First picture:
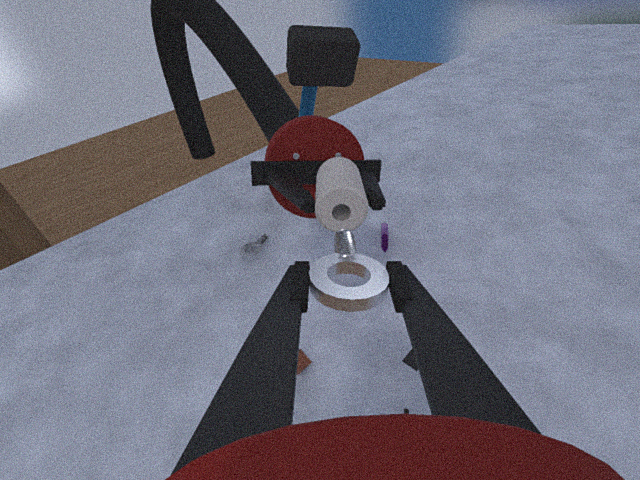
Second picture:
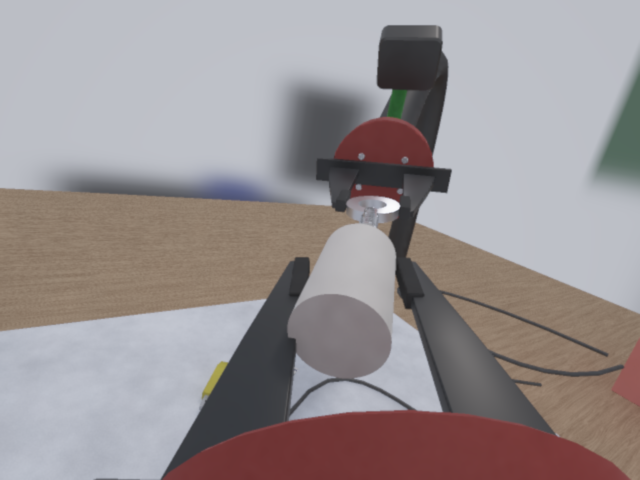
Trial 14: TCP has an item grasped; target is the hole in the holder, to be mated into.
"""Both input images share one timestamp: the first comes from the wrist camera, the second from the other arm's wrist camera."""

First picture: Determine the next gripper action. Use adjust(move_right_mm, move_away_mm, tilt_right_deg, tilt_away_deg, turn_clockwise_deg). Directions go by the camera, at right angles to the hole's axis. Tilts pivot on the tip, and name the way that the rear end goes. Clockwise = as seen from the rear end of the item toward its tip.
adjust(0.0, 0.2, 0, 0, 0)
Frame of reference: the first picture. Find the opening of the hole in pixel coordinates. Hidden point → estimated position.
(341, 212)
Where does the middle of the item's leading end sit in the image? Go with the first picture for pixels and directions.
(344, 237)
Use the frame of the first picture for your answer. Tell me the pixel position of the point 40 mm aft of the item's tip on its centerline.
(349, 289)
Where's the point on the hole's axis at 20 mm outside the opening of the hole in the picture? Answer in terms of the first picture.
(343, 229)
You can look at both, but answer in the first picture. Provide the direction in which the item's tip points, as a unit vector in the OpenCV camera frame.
[0.01, -0.49, 0.87]
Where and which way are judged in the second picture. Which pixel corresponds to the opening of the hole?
(360, 257)
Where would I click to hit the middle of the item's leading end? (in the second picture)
(366, 230)
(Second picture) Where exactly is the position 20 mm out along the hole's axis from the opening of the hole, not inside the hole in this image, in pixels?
(364, 238)
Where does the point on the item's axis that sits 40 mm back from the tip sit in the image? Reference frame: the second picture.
(373, 205)
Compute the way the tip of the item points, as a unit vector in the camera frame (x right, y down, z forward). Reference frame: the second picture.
[-0.22, 0.41, -0.89]
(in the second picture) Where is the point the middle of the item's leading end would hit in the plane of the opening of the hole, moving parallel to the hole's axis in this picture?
(360, 256)
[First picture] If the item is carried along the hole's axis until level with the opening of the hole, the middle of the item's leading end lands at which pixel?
(341, 212)
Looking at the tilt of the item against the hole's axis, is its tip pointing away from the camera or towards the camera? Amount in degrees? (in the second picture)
0°
